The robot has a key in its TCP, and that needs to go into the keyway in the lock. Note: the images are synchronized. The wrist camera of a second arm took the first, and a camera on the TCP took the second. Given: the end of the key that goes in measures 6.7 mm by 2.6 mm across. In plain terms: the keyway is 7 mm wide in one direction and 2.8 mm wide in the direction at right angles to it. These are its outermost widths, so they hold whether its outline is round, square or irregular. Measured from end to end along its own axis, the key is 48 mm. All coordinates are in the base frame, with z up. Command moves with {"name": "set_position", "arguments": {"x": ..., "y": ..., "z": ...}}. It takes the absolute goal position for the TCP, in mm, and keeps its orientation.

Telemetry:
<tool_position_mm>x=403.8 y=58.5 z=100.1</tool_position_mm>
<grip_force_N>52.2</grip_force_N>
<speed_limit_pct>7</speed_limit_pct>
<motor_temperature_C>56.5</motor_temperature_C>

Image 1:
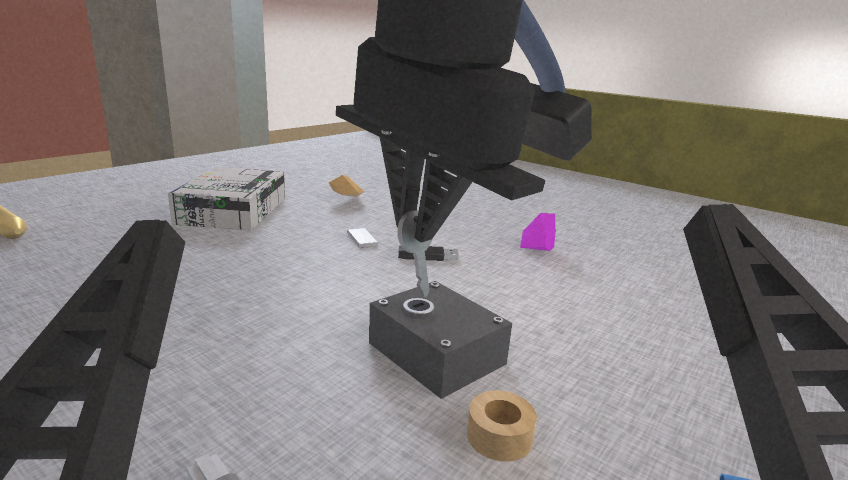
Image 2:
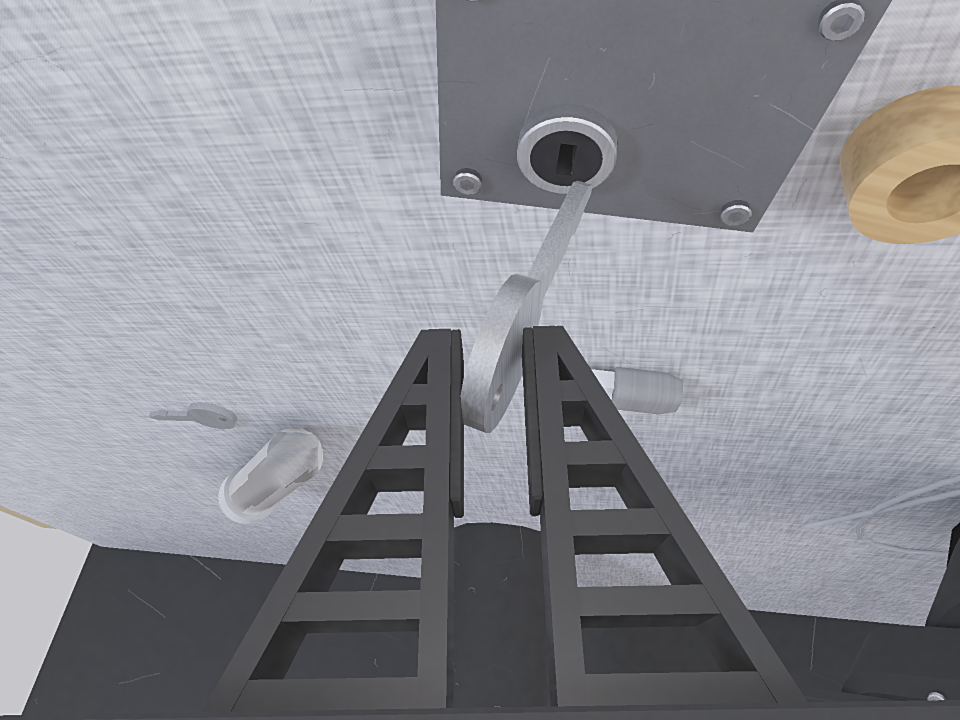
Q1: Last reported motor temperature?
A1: 56.5 C
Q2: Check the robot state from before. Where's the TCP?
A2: x=403.8 y=58.5 z=100.1
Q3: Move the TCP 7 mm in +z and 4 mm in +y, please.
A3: {"name": "set_position", "arguments": {"x": 403.8, "y": 62.5, "z": 107.1}}
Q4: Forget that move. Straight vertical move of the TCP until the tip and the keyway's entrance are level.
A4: {"name": "set_position", "arguments": {"x": 403.8, "y": 58.5, "z": 93.5}}
